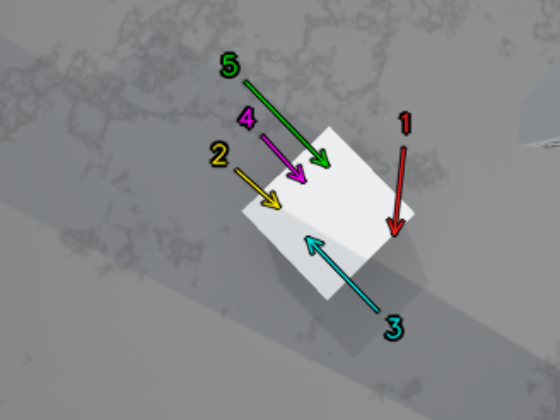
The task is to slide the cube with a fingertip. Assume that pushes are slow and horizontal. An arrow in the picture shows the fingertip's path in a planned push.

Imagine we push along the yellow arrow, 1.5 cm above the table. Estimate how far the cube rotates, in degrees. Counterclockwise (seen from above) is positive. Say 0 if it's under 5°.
17
